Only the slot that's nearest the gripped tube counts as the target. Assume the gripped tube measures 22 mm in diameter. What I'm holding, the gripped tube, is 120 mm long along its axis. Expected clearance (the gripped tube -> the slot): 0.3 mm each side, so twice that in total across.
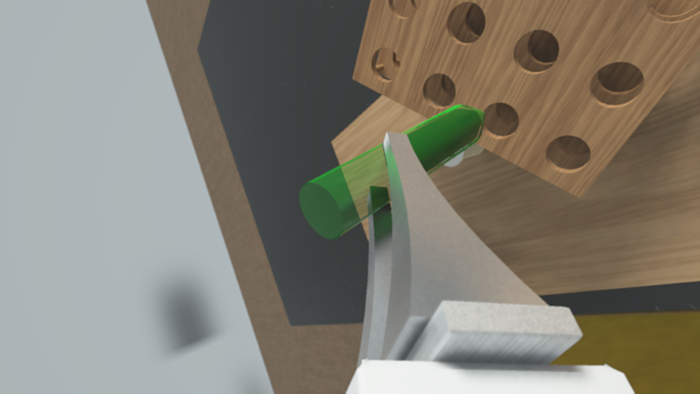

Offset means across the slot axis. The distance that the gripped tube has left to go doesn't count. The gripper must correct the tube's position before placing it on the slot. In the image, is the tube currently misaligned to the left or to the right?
To the left
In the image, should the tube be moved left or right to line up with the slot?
Right
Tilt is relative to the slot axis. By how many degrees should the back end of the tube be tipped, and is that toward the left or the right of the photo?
7.0°, toward the right.
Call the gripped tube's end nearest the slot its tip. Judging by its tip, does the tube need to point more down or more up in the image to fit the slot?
down
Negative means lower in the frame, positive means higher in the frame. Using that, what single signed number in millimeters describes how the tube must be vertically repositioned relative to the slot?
-11.4 mm
